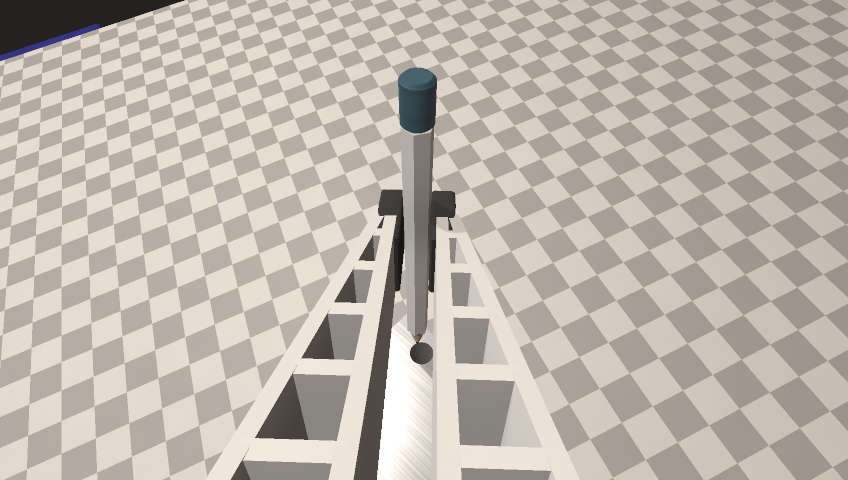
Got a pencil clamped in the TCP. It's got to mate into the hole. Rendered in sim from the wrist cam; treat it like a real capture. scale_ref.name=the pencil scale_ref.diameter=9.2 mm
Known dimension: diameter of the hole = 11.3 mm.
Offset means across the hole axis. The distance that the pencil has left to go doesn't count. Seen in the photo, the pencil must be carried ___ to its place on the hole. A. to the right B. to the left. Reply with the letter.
A
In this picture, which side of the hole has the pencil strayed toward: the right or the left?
It has strayed toward the left.
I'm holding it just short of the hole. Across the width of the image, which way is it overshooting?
To the left.
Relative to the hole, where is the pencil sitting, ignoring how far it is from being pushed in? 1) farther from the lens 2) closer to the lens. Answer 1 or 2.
1
